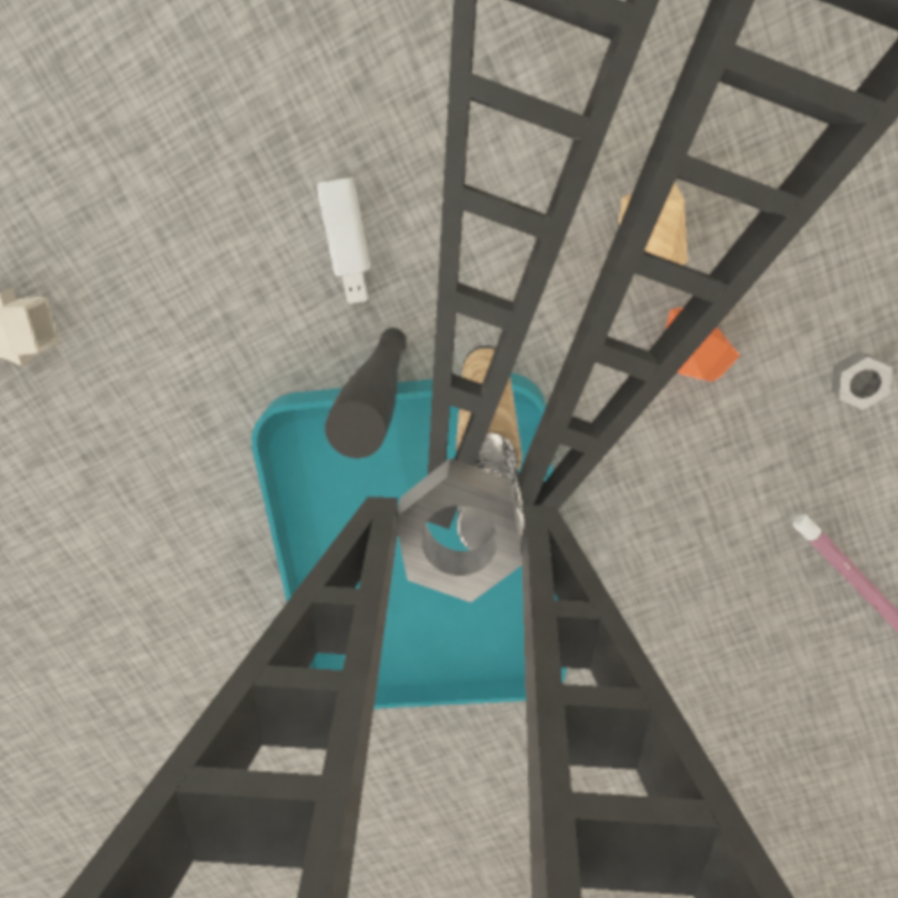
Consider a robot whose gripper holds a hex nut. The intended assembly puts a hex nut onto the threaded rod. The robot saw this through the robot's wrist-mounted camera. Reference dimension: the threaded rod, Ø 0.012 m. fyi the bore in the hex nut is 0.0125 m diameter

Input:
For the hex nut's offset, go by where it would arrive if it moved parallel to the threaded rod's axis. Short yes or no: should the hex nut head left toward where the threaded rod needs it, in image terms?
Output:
No

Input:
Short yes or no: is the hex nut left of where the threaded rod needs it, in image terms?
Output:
Yes

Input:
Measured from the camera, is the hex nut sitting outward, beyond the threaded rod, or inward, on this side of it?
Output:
Inward

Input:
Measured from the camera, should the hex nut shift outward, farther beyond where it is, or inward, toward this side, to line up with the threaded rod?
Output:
Outward

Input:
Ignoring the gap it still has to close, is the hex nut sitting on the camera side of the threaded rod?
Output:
Yes
